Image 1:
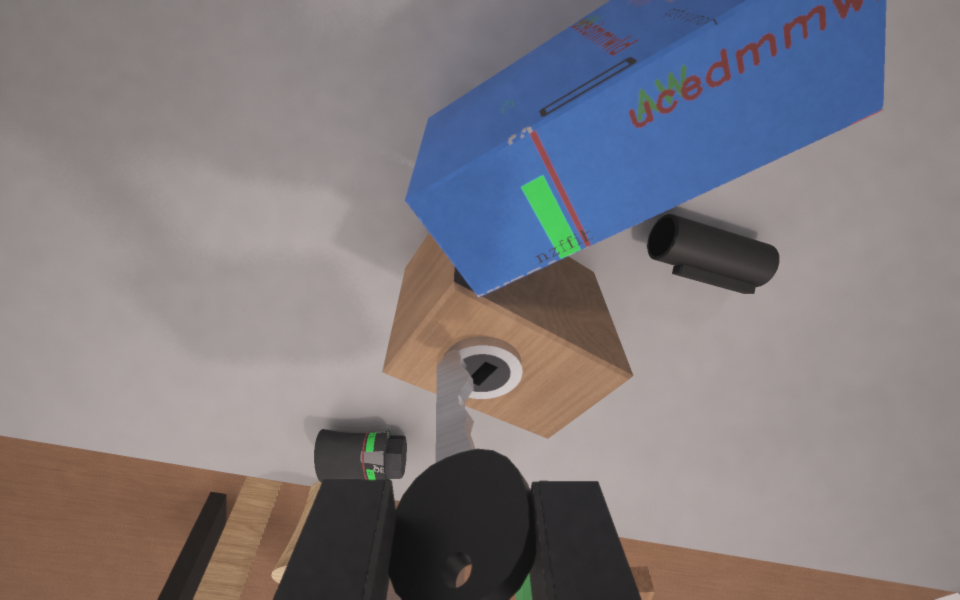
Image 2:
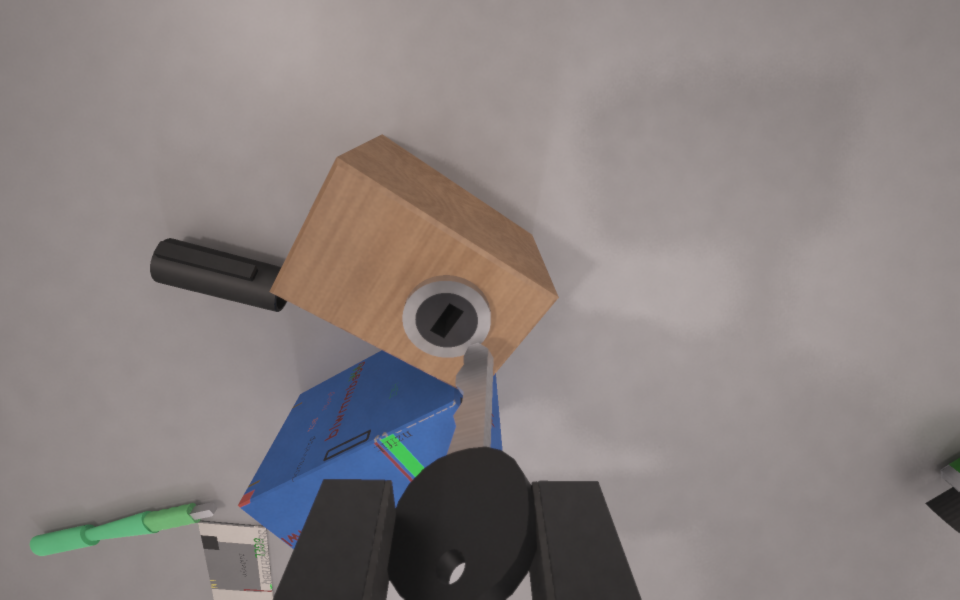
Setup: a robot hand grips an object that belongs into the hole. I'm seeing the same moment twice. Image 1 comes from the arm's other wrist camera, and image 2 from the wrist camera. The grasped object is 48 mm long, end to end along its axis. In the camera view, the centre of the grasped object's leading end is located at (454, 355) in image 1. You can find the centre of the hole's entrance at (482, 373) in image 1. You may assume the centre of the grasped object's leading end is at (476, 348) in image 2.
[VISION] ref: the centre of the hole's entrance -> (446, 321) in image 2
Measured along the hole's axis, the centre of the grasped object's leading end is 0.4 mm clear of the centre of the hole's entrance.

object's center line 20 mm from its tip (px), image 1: (457, 428)
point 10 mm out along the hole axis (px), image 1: (482, 411)
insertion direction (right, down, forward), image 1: [-0.01, -0.63, 0.77]
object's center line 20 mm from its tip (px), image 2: (469, 423)
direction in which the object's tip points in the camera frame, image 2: [0.05, -0.55, 0.83]
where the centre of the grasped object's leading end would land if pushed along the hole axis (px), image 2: (476, 347)
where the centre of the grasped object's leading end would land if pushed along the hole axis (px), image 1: (454, 353)

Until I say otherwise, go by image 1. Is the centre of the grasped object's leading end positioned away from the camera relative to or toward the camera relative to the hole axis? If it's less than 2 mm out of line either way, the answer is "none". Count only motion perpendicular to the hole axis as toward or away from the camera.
toward

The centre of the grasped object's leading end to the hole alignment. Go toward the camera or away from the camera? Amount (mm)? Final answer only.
6 mm away

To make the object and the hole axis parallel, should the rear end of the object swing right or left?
left

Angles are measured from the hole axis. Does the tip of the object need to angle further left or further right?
Further right

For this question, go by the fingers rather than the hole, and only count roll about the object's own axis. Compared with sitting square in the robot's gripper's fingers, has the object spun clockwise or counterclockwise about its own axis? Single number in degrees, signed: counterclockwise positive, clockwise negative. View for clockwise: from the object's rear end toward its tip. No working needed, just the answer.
27

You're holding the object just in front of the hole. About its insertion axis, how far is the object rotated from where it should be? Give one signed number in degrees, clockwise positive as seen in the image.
+32°

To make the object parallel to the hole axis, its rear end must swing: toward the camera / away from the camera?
away

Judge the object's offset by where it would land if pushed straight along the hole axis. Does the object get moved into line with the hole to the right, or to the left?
right

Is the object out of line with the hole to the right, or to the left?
left

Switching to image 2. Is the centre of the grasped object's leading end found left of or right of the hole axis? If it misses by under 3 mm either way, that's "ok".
right

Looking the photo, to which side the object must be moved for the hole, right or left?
Left
